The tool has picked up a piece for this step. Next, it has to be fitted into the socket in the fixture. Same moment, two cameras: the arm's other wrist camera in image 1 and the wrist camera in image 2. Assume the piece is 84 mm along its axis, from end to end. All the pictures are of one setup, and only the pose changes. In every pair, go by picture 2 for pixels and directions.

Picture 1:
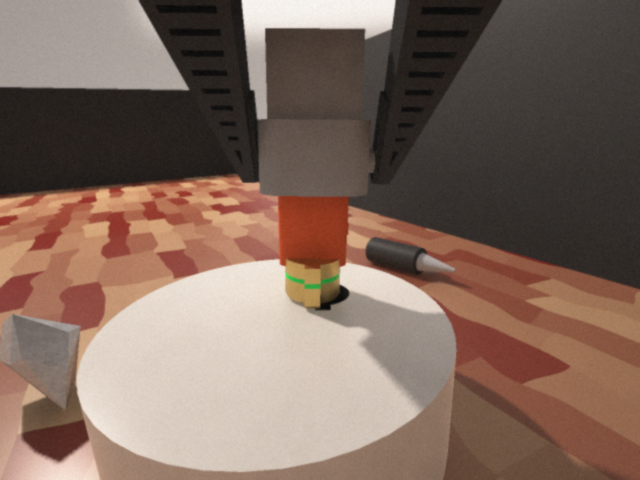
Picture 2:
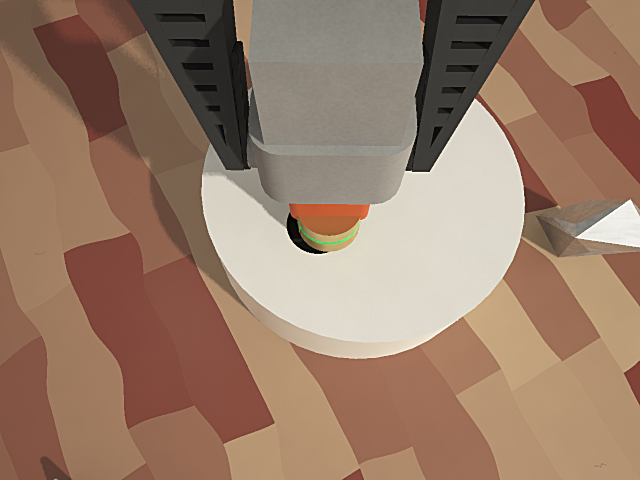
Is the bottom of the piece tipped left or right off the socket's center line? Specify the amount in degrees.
3° right
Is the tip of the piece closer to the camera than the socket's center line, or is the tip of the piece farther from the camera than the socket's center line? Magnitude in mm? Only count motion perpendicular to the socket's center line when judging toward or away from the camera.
1 mm farther
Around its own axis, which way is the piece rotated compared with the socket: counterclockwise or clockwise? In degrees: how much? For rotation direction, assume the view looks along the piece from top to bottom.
0°
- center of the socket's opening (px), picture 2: (317,224)
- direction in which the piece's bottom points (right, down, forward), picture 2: [0.00, 0.37, 0.93]

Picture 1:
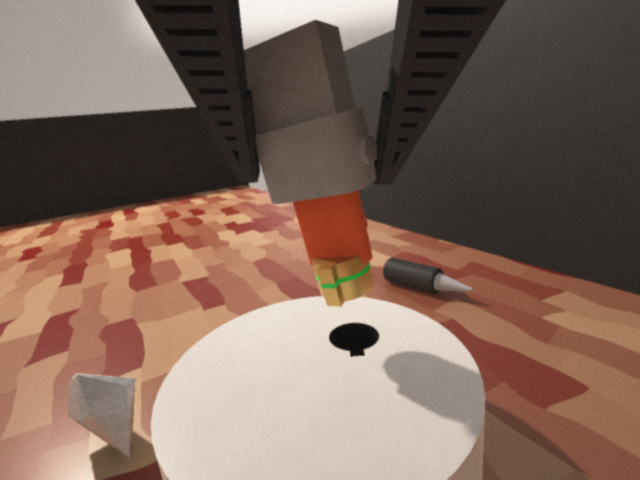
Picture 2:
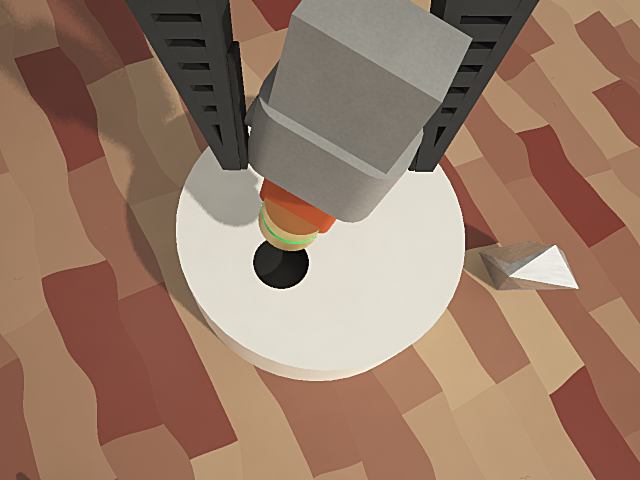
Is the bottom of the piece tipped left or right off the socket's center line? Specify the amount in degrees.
8° left
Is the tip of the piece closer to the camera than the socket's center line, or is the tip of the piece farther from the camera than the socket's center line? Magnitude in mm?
5 mm farther
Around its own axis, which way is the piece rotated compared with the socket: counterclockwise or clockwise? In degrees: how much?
26° clockwise
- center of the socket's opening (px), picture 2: (281,262)
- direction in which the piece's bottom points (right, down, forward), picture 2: [-0.25, 0.36, 0.90]

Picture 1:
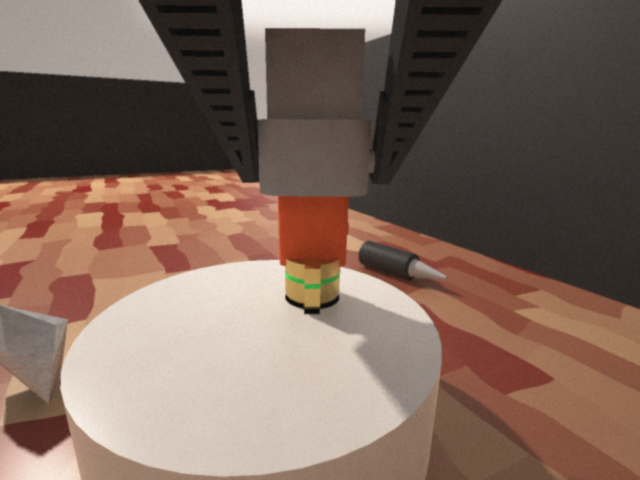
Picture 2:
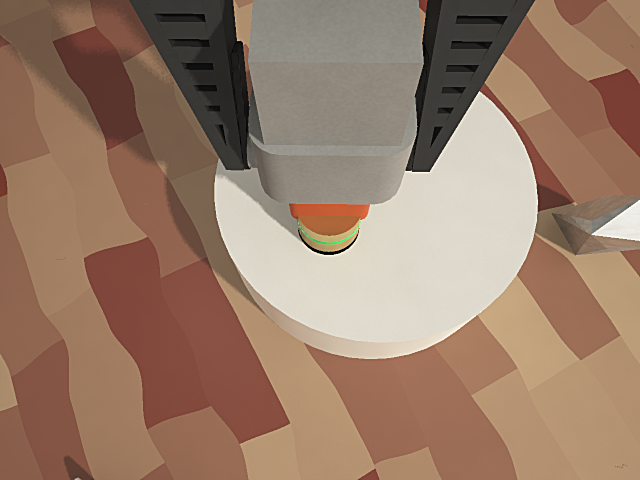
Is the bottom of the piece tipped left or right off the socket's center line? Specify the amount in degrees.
0°
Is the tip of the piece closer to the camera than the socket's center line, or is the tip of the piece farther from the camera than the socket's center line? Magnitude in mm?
0 mm
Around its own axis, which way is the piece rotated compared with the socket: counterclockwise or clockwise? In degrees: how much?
0°
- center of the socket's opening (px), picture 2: (328,226)
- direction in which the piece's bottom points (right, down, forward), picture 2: [0.00, 0.37, 0.93]

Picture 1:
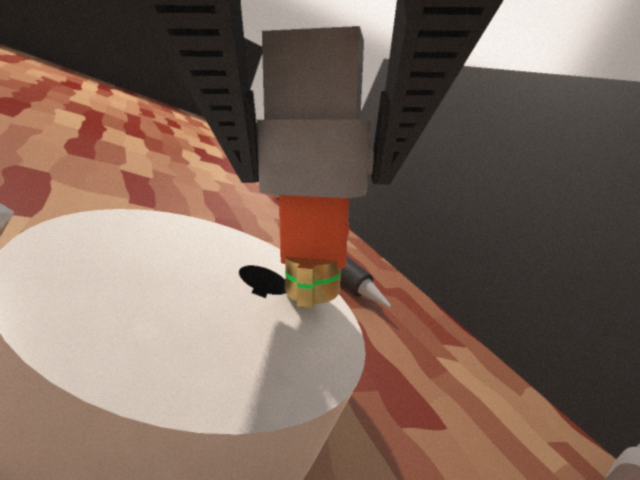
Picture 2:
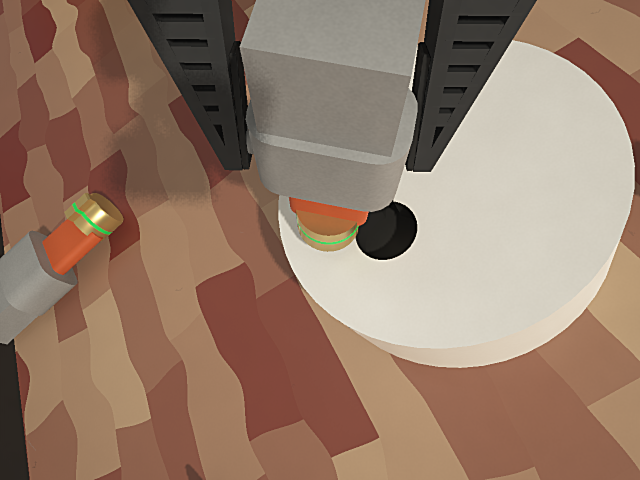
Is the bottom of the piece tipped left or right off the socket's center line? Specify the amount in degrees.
22° left
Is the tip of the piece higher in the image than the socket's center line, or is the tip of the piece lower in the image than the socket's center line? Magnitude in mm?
4 mm higher
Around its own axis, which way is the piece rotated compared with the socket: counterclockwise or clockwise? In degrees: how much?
11° clockwise
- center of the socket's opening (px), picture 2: (385,230)
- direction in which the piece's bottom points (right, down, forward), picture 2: [0.00, 0.37, 0.93]

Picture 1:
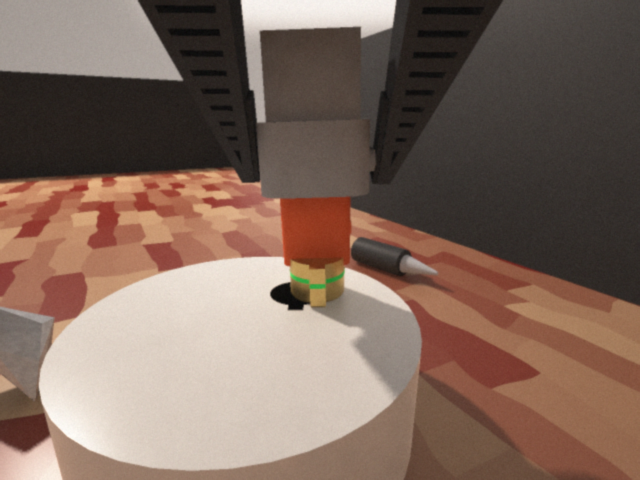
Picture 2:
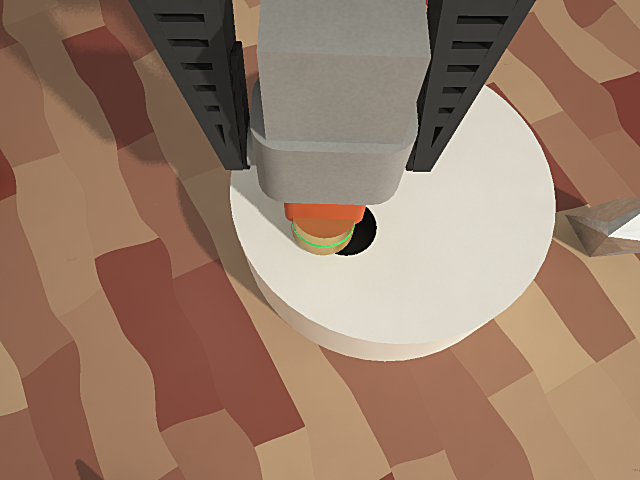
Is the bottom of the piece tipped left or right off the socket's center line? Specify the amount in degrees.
2° left
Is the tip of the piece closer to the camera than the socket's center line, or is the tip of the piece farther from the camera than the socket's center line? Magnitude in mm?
1 mm closer
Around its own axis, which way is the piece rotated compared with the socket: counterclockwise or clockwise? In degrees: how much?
0°
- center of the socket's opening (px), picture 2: (345,226)
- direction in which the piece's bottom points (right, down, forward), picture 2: [-0.04, 0.40, 0.92]

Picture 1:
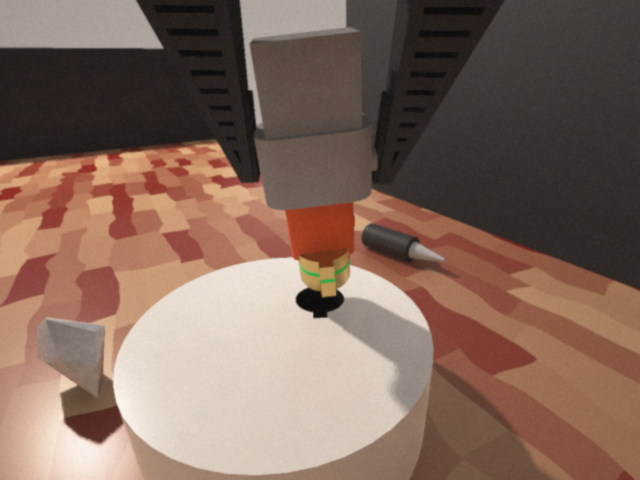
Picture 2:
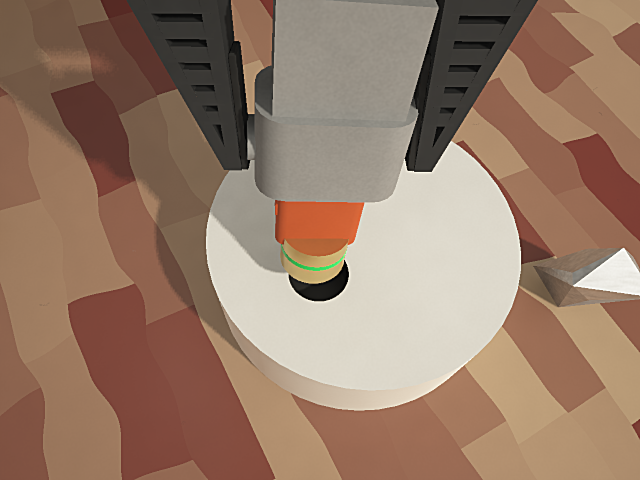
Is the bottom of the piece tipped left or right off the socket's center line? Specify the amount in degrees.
3° left
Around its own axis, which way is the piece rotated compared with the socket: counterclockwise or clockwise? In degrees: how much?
4° counterclockwise
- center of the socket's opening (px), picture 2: (318,273)
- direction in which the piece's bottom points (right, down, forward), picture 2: [-0.10, 0.62, 0.78]
